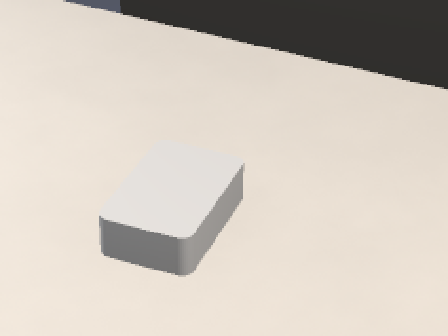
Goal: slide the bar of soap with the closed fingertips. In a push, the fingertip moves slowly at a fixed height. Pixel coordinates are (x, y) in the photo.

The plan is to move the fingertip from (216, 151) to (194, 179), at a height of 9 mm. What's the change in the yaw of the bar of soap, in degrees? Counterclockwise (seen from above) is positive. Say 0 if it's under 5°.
0
